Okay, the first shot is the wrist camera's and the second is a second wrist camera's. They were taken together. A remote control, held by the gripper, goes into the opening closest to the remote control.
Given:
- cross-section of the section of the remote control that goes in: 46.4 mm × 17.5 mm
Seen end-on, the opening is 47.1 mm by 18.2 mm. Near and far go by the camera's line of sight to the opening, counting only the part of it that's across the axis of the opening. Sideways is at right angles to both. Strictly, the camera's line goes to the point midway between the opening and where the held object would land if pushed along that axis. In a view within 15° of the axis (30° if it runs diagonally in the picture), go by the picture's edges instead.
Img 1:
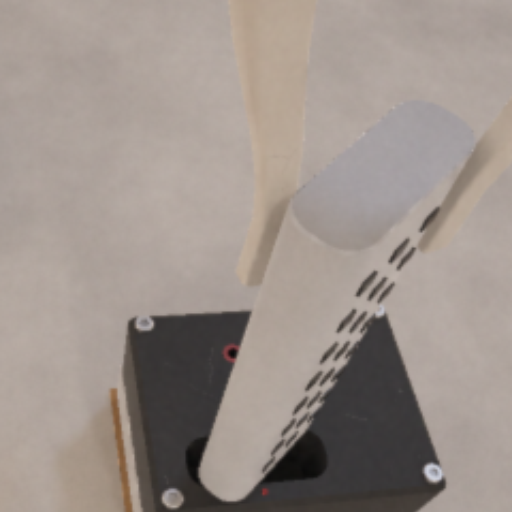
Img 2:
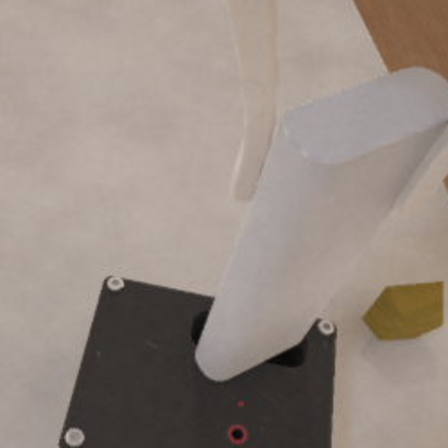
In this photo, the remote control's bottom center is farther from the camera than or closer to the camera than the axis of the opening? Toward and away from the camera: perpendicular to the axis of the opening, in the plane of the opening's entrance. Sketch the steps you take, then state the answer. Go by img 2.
Img 2: bottom at [250, 343], opening at [249, 338]
Img 1: bottom at [256, 444], opening at [257, 457]
Let g be the gap along the axis, d the offset away from img 2's camera, and s the offset to the right in img 2
s ≈ 1.1 mm
In img 2 it looks -1.8 mm out along the axis: 0.51 g + 0.86 d = -1.8
In img 1 it looks 3.7 mm out along the axis: 0.47 g - 0.82 d - 0.31 s = 3.7
Solving: g = 2.4 mm, d = -3.5 mm
So: Closer
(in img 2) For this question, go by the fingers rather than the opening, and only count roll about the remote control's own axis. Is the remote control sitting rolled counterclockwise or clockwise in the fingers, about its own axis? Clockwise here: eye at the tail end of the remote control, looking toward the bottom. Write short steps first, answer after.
Across its bottom, its midline runs from [238, 327] to [261, 360]
Square in the fingers, that would run from [249, 325] to [251, 362]
So it's rolled about 31° counterclockwise
So: Counterclockwise
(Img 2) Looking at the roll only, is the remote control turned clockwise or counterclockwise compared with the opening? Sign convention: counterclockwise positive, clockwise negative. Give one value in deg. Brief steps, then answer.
Across its bottom, its midline runs from [238, 327] to [261, 360]
Matched to the opening, that would run from [252, 325] to [247, 362]
So it's rolled about 40° counterclockwise
So: 40
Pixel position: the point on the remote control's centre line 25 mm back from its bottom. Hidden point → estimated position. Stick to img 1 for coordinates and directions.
[273, 407]
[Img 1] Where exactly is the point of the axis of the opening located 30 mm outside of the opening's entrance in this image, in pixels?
[280, 414]
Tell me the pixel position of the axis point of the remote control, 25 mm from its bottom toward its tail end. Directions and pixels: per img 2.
[267, 312]
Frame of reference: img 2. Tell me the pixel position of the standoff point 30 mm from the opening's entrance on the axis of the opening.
[268, 299]
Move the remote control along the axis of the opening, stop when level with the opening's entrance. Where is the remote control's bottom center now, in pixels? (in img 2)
[248, 346]
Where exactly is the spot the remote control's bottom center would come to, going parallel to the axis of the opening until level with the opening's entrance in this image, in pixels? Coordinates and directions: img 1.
[254, 447]
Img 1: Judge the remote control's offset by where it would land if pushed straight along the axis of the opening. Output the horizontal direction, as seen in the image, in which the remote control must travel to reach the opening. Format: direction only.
right
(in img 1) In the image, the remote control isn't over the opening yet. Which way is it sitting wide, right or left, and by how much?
Left, 2.2 mm
